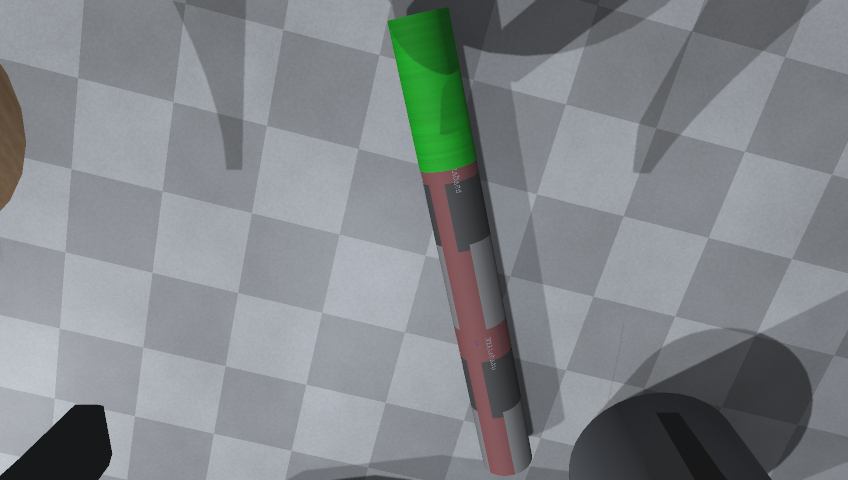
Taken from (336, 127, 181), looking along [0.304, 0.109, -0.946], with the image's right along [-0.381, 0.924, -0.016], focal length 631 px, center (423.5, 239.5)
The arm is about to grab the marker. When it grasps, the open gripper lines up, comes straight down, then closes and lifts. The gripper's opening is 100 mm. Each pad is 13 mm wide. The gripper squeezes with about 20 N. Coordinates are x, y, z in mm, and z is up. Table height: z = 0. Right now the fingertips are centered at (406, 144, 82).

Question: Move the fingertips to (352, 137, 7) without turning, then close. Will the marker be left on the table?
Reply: No

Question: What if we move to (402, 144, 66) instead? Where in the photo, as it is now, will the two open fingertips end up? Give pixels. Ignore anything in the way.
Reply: (150, 366) and (633, 372)

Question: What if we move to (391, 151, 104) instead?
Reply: (99, 454) and (789, 464)

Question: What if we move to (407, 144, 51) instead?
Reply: (172, 352) and (603, 357)

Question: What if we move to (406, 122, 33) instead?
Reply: (117, 285) and (509, 289)
